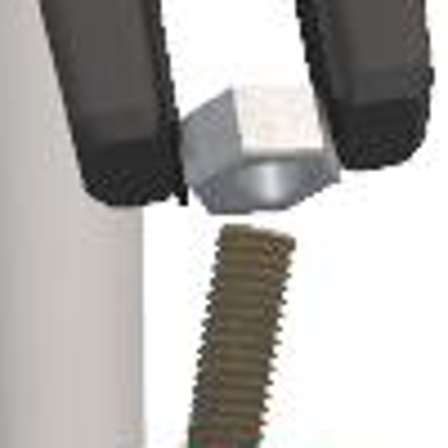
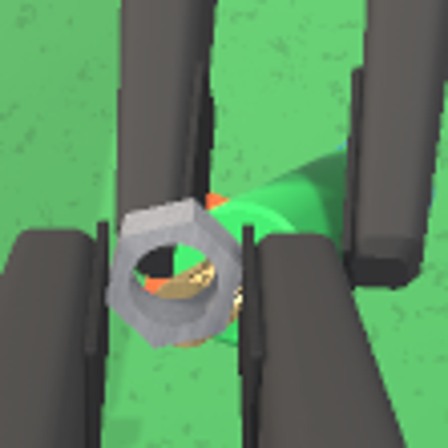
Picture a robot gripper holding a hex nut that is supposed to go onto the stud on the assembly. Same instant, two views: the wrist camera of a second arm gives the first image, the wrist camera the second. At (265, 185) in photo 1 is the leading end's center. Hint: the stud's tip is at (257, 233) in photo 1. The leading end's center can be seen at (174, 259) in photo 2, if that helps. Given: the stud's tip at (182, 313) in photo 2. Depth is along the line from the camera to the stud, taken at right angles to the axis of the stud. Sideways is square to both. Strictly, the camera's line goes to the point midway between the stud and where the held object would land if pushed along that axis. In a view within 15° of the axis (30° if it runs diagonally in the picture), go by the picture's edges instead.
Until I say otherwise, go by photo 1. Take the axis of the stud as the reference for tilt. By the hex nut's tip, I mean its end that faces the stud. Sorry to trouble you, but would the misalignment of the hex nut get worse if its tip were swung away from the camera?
No

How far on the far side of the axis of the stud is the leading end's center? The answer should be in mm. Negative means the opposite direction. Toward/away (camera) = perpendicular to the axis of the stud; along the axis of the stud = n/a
-4.9

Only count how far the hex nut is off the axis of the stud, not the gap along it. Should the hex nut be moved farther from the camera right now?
Yes
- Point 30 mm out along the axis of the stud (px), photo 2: (37, 406)
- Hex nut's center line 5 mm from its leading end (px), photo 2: (174, 284)
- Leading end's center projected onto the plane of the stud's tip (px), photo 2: (183, 254)
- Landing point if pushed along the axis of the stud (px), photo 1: (259, 220)

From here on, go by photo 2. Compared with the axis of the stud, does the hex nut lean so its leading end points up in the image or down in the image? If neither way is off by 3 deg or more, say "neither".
Up

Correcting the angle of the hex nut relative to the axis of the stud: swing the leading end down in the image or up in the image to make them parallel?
Down
